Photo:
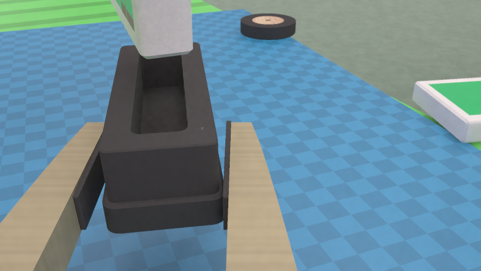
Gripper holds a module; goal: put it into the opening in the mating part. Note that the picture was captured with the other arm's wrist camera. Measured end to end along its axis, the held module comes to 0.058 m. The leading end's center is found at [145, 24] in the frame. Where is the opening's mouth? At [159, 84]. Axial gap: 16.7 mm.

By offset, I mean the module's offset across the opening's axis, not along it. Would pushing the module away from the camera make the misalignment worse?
Yes
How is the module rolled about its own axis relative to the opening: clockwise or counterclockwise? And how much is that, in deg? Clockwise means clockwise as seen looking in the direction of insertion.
13 degrees counterclockwise
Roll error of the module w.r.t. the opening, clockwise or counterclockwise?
Counterclockwise
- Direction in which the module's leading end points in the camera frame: [-0.01, 0.86, 0.52]
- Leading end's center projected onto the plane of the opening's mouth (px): [151, 78]
